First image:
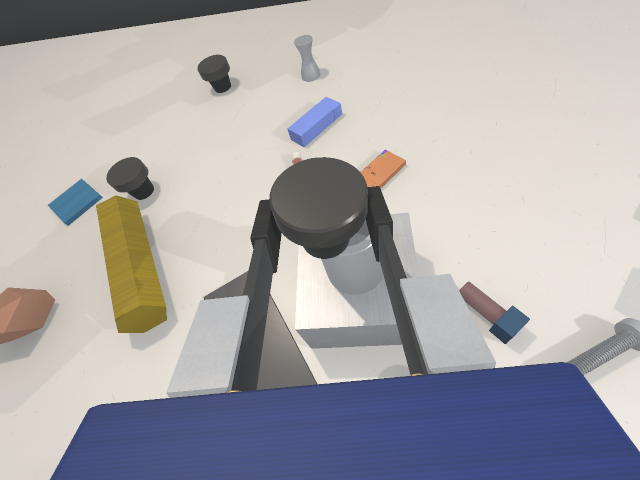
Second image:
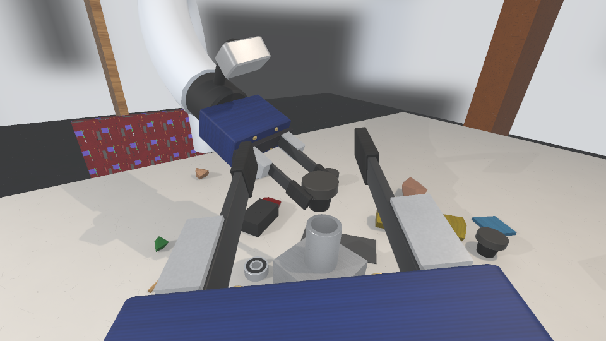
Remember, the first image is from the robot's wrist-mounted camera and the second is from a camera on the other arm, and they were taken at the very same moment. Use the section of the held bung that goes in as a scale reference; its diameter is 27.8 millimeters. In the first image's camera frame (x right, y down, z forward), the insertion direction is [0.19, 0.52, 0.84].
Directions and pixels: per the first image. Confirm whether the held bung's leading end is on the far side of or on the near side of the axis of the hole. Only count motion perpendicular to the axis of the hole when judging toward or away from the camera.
Near side

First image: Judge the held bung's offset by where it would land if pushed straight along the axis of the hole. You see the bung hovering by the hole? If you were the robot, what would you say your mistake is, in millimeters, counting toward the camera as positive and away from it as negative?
+14 mm

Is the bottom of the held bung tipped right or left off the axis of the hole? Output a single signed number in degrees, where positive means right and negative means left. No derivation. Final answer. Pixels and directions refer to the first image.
-5

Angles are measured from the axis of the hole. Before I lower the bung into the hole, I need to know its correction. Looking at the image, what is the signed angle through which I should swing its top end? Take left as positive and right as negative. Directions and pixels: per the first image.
5°

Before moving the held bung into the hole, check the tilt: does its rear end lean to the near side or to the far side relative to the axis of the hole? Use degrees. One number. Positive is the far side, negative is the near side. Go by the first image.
0

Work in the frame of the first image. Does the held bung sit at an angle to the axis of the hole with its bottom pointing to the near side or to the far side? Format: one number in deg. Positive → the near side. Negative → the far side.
0

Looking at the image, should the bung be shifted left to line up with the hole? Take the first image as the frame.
No

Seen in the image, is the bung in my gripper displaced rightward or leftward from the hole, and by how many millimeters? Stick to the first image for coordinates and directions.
Leftward, 12 mm

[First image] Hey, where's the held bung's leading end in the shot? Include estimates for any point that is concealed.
(325, 238)

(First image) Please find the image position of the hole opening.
(346, 223)

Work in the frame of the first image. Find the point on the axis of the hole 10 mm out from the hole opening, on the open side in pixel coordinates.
(343, 211)

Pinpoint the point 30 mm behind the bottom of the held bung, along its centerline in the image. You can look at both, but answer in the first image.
(318, 197)

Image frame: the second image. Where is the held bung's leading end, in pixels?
(319, 205)

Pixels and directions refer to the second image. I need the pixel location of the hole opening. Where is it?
(324, 224)

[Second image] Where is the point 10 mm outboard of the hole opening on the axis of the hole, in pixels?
(325, 217)

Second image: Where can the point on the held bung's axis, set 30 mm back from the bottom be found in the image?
(320, 183)

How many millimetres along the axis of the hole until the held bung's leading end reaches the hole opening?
12 mm

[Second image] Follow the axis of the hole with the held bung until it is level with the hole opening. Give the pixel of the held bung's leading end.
(318, 214)

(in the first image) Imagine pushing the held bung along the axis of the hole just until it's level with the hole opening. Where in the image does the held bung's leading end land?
(329, 250)
